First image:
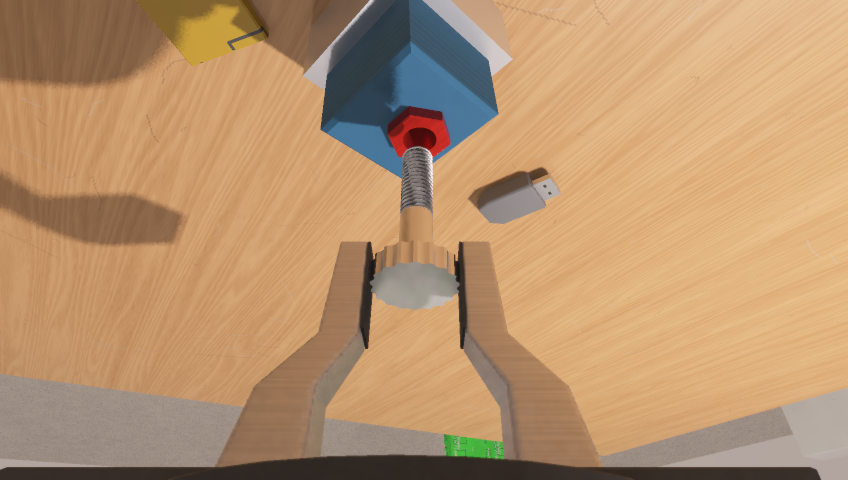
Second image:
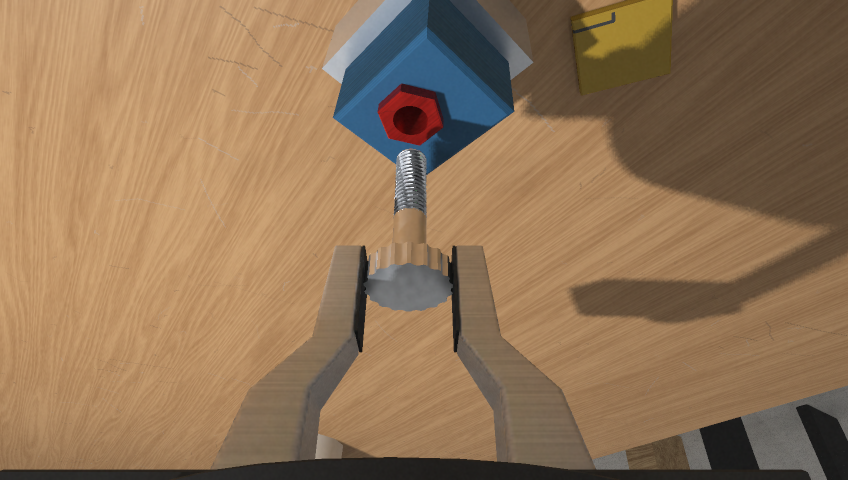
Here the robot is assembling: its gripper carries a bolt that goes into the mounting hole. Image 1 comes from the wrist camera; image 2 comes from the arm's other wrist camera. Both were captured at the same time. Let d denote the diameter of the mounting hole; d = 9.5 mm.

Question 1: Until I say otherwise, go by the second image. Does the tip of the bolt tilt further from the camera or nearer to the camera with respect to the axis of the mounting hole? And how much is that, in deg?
2 deg nearer

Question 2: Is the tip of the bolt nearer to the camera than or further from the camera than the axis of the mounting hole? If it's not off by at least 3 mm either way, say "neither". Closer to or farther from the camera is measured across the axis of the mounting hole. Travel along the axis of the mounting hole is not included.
Further

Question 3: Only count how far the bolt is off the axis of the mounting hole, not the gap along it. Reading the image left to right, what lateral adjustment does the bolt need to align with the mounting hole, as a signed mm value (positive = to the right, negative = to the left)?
-1 mm

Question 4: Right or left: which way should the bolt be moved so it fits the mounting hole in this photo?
left

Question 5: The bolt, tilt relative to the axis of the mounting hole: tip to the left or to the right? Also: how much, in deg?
3 deg left

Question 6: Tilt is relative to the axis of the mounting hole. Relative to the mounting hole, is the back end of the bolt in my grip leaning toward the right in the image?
Yes

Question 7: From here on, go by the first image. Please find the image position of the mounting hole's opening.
(419, 140)

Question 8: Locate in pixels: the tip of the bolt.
(417, 156)

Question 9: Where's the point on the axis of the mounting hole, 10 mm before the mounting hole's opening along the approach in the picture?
(420, 166)

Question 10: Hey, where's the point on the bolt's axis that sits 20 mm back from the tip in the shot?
(416, 215)

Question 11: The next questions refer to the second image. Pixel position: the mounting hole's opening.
(410, 120)

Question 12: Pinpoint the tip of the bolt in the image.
(411, 159)

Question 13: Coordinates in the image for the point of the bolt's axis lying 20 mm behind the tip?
(410, 217)

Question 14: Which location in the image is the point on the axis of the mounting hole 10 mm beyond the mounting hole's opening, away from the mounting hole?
(408, 144)

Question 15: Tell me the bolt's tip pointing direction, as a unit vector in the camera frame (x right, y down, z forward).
[0.00, -0.79, 0.61]

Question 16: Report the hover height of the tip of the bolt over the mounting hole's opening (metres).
0.011

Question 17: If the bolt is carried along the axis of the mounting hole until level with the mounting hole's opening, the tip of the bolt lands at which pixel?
(413, 133)

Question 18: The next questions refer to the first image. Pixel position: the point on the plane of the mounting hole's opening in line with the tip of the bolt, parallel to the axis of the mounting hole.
(416, 128)
